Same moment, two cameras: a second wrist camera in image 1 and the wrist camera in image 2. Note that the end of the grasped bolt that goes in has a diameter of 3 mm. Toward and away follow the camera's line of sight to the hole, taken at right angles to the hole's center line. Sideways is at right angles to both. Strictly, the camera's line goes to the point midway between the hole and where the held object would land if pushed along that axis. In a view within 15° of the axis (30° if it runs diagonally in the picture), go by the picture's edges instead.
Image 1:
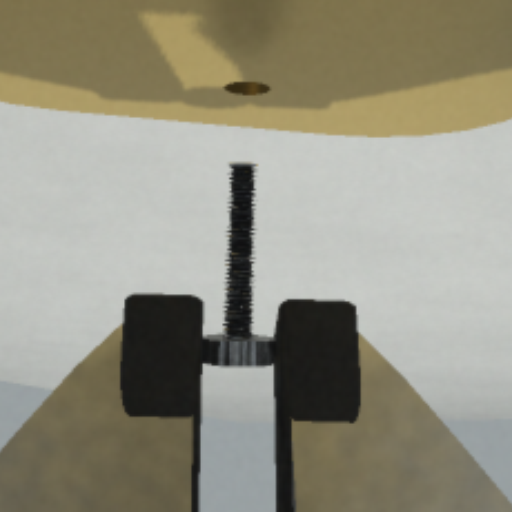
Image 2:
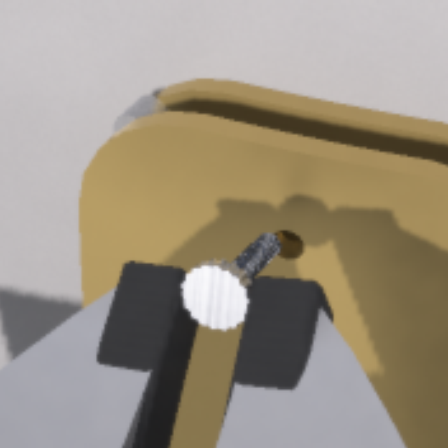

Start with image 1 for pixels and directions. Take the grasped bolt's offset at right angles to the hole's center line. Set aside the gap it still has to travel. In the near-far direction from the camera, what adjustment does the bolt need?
Move it nearer the camera.
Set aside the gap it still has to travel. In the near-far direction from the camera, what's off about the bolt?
It's too far from the camera.
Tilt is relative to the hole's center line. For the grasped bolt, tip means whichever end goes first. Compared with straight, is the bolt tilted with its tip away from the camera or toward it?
It's tilted with its tip toward the camera.
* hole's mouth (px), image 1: [247, 88]
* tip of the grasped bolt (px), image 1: [243, 163]
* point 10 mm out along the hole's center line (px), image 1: [244, 192]
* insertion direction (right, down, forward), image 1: [0.02, -0.95, 0.31]
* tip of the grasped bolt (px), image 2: [269, 243]
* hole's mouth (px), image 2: [287, 245]
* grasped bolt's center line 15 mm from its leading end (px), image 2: [226, 286]
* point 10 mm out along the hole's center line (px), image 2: [265, 287]
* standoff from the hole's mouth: 6.3 mm
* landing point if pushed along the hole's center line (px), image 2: [282, 218]
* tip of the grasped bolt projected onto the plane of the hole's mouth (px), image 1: [245, 99]
